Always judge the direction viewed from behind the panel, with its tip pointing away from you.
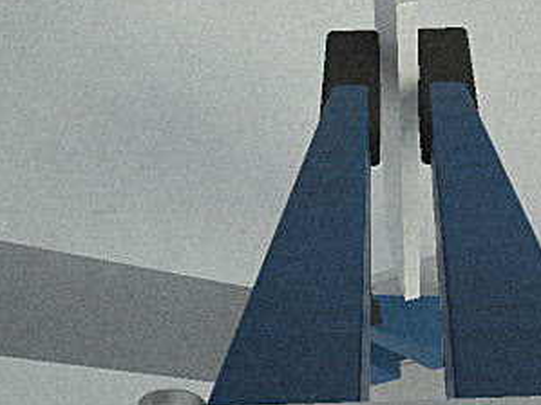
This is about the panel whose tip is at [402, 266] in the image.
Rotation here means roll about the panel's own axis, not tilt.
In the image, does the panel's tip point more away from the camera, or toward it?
away
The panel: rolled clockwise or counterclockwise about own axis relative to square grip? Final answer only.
counterclockwise
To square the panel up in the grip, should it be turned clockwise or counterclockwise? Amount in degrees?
13.1 degrees clockwise
